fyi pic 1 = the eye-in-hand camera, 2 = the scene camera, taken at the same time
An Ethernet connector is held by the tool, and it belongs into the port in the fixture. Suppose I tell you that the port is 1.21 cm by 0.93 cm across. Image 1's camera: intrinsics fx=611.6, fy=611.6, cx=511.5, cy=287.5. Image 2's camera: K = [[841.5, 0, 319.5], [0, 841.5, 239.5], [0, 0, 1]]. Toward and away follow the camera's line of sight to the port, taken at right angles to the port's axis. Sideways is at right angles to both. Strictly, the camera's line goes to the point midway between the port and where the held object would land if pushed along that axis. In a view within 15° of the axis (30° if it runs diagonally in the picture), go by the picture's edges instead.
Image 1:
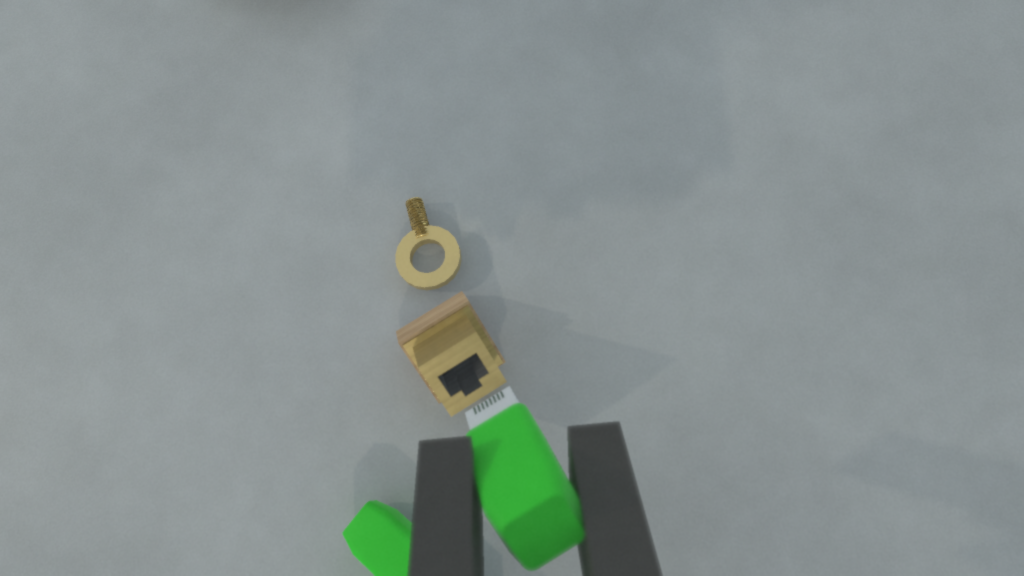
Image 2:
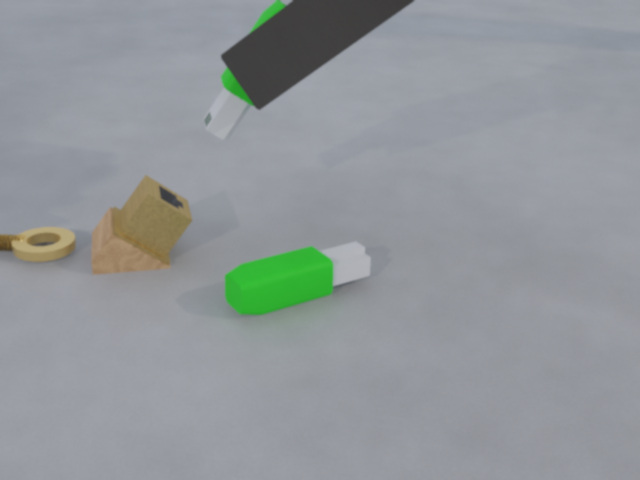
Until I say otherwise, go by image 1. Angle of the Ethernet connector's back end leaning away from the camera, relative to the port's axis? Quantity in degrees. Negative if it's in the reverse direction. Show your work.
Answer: Tip at (494, 410)
30 mm back along its center line: (521, 478)
If it were straight, that would be at (530, 481)
The difference has a component of 6.5 px toward the camera
At about 4.74 px/mm, that's 6.5 / 4.74 = 1.4 mm
Its back end leans asin(1.4 / 30) = 3° that way, so its tip points away from the camera
Answer: -3
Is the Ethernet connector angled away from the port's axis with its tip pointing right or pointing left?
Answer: Right
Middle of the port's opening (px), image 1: (463, 374)
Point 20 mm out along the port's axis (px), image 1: (477, 406)
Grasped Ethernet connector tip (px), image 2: (212, 129)
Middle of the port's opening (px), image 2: (168, 197)
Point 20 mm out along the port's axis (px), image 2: (203, 149)
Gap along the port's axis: 26.8 mm
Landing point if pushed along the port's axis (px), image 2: (167, 193)
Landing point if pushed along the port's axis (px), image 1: (472, 367)
